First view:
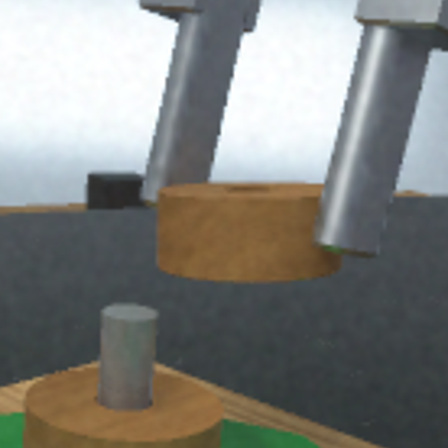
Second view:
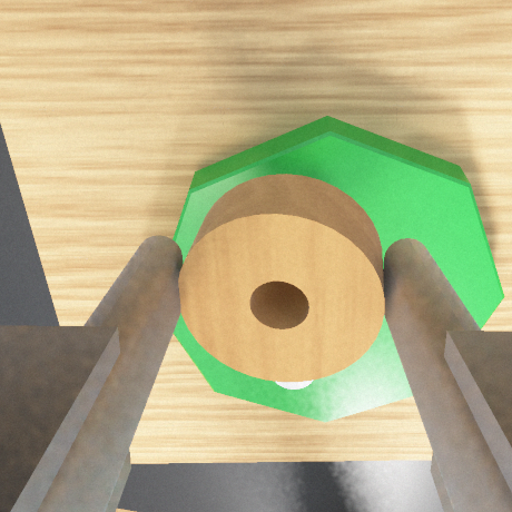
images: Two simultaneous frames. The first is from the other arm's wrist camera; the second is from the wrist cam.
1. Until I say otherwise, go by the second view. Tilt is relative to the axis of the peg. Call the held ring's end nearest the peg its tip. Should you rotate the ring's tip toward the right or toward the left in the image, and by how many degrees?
Toward the left, 6°
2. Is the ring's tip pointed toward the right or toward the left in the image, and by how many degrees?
Toward the right, 6°
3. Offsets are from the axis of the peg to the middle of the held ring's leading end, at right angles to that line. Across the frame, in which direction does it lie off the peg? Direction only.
left
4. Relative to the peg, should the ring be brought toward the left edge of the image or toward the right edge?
It should be brought toward the right edge.
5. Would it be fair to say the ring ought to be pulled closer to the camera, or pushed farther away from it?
pushed
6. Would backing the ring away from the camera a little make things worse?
No
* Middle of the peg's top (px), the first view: [130, 312]
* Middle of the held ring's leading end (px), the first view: [249, 266]
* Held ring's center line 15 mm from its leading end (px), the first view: [249, 206]
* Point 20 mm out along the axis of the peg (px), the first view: [136, 224]
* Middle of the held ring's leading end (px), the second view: [288, 258]
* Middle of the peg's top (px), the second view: [293, 373]
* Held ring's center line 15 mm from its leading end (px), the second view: [281, 294]
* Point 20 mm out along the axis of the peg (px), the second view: [294, 427]
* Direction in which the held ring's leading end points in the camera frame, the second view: [0.12, -0.54, 0.84]
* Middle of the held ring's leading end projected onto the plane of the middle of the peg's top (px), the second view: [288, 248]
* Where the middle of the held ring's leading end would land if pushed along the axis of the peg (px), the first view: [247, 284]
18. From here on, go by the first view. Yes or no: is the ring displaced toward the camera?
No
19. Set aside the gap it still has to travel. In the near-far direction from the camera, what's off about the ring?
It's too far from the camera.
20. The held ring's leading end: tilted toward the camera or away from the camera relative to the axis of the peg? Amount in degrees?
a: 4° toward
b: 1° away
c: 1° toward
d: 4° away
a
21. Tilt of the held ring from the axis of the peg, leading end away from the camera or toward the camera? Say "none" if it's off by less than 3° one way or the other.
Toward
